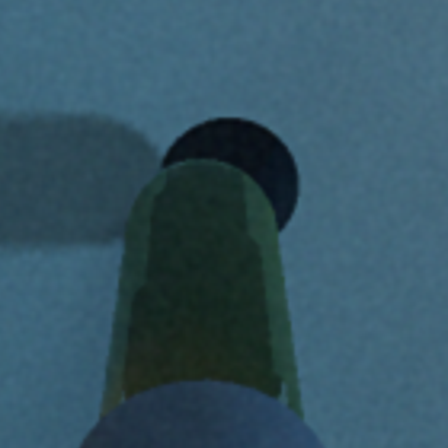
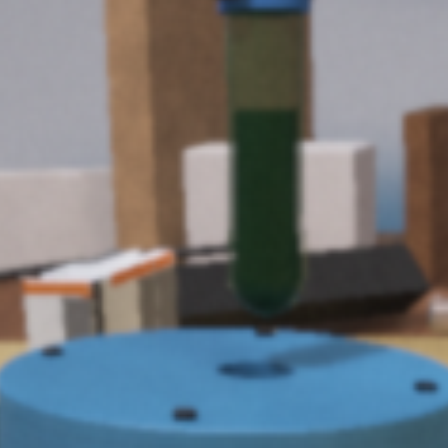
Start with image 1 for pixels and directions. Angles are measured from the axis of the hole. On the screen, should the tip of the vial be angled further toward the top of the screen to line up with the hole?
No
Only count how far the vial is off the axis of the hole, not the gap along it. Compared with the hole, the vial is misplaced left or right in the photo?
Left
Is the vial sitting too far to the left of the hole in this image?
Yes
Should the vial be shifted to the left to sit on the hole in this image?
No
